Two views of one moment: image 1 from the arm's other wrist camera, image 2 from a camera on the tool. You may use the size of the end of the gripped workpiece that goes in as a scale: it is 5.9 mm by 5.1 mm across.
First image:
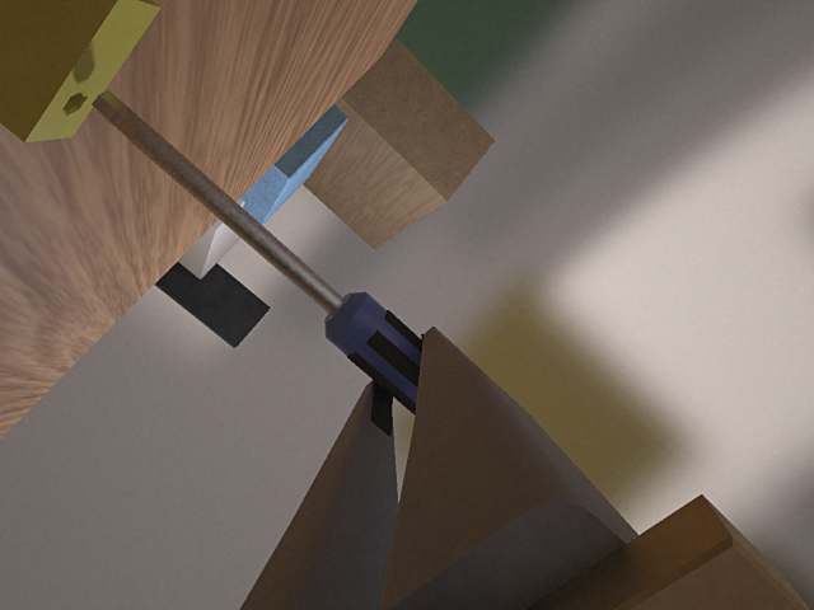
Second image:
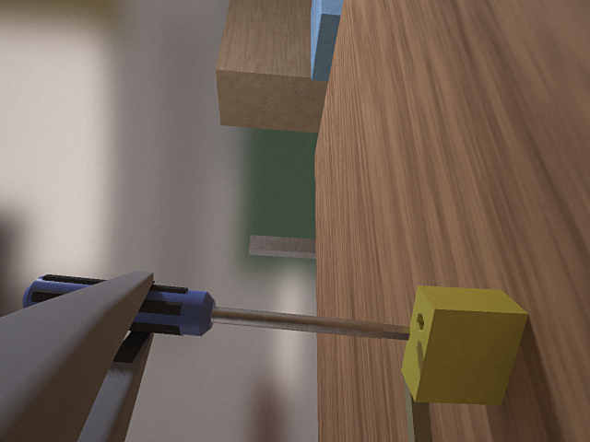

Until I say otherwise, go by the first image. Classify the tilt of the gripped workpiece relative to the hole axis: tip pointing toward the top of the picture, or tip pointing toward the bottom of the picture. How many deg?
0 deg
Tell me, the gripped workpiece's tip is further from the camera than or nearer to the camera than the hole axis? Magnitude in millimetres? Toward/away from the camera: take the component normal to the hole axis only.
nearer, 1.7 mm
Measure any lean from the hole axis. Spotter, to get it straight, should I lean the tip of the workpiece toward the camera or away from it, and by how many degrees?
Away from the camera, 3°
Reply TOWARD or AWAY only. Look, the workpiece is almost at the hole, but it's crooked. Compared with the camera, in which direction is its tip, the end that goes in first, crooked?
TOWARD
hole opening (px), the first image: (75, 103)
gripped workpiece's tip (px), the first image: (100, 98)
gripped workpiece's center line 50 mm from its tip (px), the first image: (271, 248)
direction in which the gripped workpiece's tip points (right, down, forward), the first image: [-0.71, -0.65, -0.27]
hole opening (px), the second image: (420, 322)
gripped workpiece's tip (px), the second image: (408, 333)
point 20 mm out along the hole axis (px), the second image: (366, 319)
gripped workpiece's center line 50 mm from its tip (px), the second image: (274, 320)
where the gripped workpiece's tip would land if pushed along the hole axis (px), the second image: (417, 333)
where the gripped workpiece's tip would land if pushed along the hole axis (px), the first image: (86, 86)
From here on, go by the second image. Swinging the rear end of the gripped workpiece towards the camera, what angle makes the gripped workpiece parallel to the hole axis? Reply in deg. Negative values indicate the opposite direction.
1
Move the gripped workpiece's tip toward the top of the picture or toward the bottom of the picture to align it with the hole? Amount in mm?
up, 4.0 mm
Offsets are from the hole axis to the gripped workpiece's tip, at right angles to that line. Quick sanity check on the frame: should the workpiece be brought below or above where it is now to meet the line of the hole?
Above
